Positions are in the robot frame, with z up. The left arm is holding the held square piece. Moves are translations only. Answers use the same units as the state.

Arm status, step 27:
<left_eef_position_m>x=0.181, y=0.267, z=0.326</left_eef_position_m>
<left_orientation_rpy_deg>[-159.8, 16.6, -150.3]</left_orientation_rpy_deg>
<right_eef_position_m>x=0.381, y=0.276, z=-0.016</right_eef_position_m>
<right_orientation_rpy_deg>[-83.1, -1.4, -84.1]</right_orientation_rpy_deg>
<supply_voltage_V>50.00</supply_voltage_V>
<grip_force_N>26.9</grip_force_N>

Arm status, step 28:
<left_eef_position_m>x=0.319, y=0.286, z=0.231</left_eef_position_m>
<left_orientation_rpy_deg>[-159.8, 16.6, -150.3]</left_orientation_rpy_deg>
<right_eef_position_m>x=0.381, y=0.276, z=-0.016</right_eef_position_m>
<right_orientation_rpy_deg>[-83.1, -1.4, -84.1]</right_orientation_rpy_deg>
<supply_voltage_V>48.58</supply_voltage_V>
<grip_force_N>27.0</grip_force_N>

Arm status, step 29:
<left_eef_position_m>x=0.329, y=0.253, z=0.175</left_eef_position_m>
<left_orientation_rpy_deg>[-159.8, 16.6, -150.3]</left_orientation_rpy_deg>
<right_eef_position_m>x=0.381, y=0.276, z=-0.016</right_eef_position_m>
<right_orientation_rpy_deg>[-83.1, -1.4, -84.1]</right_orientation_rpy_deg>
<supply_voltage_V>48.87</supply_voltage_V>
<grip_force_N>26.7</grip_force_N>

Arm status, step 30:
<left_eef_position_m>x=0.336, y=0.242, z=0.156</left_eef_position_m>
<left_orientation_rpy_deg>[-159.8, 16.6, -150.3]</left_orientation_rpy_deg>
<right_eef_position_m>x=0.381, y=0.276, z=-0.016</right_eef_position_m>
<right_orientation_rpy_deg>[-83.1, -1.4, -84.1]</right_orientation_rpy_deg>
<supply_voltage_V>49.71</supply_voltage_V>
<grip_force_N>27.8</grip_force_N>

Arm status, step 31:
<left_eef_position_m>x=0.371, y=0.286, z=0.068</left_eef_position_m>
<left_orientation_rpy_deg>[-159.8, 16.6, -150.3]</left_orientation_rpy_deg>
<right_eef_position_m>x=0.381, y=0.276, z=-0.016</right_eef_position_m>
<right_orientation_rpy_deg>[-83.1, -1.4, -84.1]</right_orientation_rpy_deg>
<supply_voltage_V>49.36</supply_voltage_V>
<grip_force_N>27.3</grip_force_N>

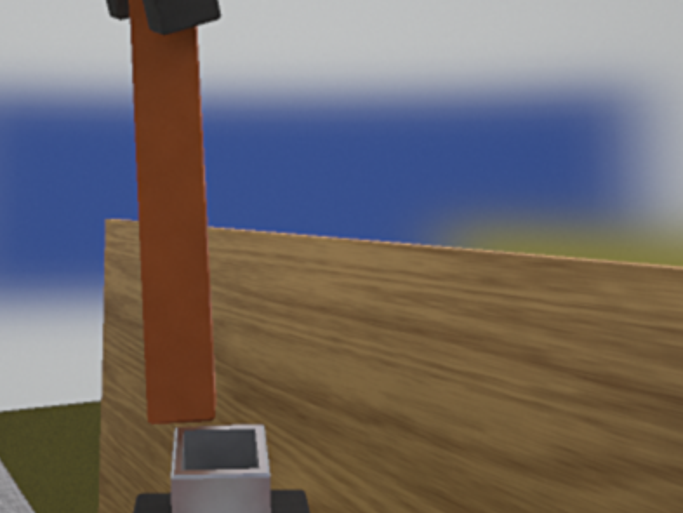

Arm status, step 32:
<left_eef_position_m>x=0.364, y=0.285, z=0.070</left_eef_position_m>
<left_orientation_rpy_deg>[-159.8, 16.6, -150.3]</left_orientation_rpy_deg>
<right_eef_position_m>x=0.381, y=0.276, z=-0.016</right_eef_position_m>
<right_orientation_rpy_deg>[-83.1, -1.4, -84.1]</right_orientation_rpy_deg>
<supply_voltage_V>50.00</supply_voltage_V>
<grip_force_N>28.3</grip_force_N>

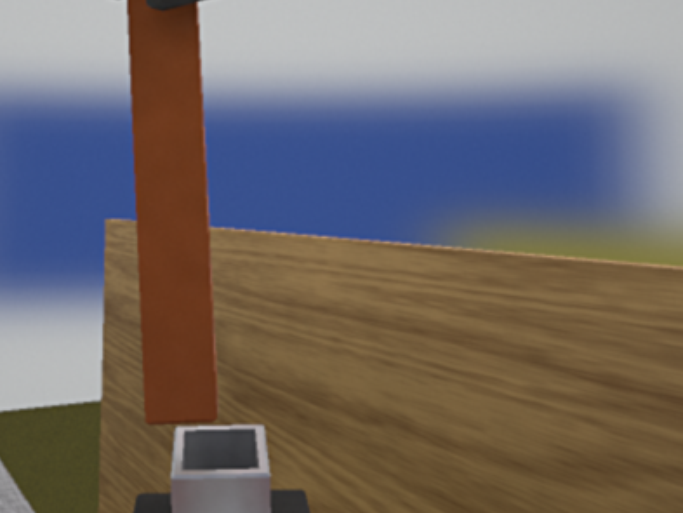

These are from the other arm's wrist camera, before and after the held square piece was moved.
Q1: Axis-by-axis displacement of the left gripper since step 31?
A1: x=-0.007, y=-0.001, z=0.002
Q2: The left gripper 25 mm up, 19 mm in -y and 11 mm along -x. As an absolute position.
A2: x=0.353, y=0.266, z=0.095
